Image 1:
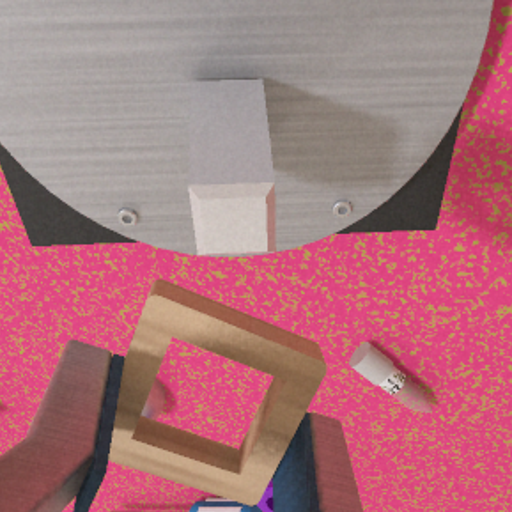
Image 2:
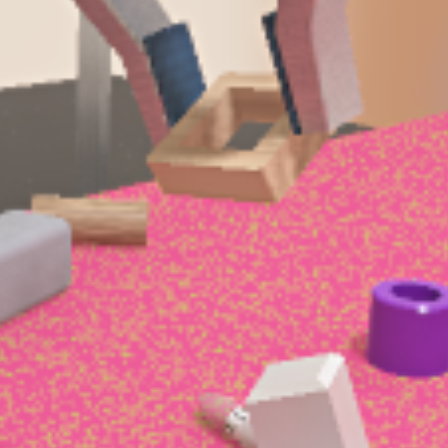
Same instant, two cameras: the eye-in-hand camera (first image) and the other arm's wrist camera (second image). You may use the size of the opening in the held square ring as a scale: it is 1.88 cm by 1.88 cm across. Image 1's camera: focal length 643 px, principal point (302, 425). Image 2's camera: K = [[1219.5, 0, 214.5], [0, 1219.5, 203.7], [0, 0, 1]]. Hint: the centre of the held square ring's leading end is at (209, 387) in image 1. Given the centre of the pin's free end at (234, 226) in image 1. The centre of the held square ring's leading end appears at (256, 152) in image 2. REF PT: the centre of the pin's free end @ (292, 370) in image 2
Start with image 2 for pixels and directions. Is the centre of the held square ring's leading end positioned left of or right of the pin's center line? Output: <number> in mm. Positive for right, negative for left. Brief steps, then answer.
Leading end at (256, 152), pin at (292, 370)
Gap along the axis ≈ 46.0 mm
Pushed straight on, it lands at (317, 368)
Its miss has a component of 24.6 px right
Scale that way ≈ 4.9 px/mm
Offset = 24.6 / 4.9 = 5.0 mm
=> 5.0
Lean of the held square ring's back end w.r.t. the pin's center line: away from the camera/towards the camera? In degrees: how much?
23 degrees towards
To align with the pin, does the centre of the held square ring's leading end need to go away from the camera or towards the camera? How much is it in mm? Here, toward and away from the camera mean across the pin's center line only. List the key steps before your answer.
Image 2: leading end at (256, 152), pin at (292, 370)
Image 1: leading end at (209, 387), pin at (234, 226)
Let g be the gap along the axis, d the offset away from image 2's camera, and s the offset to the right in image 2
s ≈ 5.0 mm
In image 2 it looks 42.8 mm out along the axis: 0.95 g + 0.31 d = 42.8
In image 1 it looks 26.1 mm out along the axis: 0.59 g + 0.77 d + 0.26 s = 26.1
Solving: g = 46.1 mm, d = -3.1 mm
=> 3.1 mm away
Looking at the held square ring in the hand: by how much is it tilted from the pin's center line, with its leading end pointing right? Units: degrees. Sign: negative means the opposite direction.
8
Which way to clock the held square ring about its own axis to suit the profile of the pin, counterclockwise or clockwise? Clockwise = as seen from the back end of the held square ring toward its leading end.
counterclockwise
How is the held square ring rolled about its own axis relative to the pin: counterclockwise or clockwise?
clockwise
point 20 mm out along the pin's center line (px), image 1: (237, 288)
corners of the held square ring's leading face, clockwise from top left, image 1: (155, 275), (322, 344), (253, 480), (98, 428)
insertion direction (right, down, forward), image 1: [-0.09, -0.80, 0.59]
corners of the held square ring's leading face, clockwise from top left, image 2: (238, 105), (353, 109), (277, 206), (160, 195)
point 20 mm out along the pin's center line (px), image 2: (266, 279)
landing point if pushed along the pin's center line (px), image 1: (207, 222)
